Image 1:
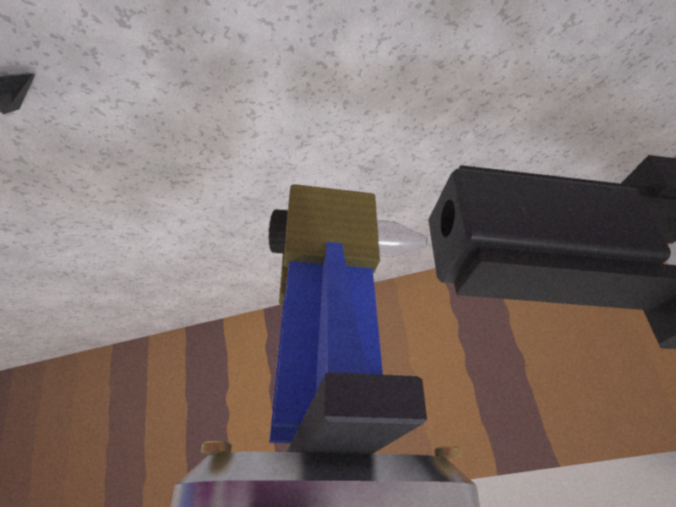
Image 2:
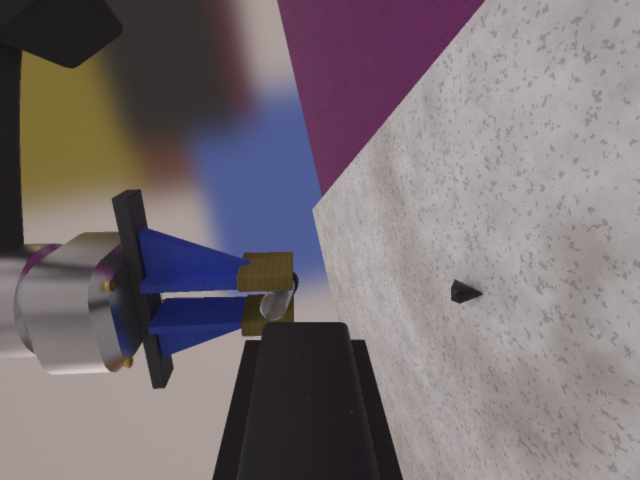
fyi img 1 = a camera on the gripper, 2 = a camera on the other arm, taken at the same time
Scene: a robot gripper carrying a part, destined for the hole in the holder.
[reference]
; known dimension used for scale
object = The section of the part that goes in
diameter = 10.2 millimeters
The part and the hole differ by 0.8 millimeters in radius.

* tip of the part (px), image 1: x=426, y=241
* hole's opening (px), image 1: x=447, y=218
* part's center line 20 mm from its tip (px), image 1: x=355, y=236
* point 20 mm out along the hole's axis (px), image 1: x=384, y=212
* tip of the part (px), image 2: x=268, y=317
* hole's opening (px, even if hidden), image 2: x=307, y=346
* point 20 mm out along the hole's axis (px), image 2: x=306, y=314
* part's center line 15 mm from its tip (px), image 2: x=275, y=302
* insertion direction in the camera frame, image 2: [0.05, 0.34, -0.94]
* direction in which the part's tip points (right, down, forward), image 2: [-0.05, 0.18, -0.98]
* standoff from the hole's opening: 9.9 mm
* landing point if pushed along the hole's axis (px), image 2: x=265, y=333
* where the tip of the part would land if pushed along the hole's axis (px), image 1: x=460, y=244
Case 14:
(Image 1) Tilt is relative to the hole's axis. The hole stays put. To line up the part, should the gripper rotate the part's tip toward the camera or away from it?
Rotate the tip 11° away from the camera.
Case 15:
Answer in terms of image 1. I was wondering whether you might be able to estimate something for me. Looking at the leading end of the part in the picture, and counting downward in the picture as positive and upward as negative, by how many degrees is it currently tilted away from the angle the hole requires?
-2°
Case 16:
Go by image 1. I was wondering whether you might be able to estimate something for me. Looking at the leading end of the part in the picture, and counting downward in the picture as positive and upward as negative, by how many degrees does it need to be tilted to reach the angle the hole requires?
+2°
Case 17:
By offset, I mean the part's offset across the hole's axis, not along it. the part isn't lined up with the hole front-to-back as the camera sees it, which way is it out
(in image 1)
forward, toward the camera
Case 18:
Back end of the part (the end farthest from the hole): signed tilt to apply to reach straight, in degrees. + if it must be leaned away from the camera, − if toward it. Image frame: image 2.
-9°
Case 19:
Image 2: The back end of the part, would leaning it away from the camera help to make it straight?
No
